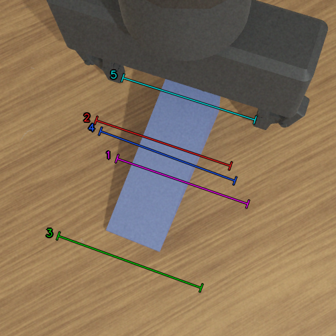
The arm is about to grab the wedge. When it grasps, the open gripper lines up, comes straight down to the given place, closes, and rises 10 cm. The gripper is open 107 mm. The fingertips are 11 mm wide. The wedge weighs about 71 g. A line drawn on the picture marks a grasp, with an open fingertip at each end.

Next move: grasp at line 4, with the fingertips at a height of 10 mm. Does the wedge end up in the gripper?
Yes.
